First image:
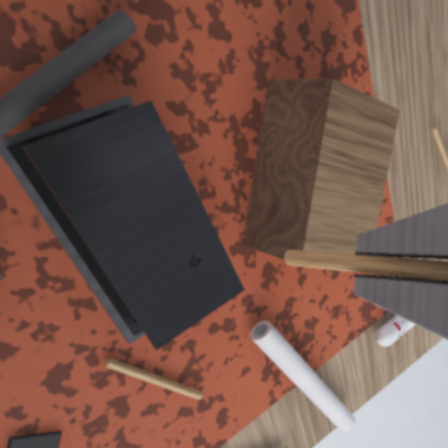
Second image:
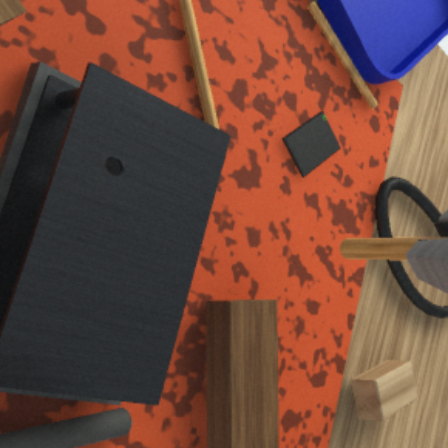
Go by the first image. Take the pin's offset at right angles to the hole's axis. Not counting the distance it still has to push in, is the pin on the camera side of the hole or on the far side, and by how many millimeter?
On the camera side, 21 mm.
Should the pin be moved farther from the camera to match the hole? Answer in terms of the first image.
Yes
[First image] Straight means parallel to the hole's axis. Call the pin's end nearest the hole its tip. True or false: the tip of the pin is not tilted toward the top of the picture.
True
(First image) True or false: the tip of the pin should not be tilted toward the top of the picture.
False
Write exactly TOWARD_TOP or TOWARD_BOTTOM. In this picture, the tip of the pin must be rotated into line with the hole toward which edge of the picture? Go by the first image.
TOWARD_TOP
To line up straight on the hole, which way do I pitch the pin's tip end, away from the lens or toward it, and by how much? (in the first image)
Away from the lens, 3.0°
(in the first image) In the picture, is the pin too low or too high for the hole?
It's too high in the picture.
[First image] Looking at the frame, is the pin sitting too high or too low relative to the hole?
Too high
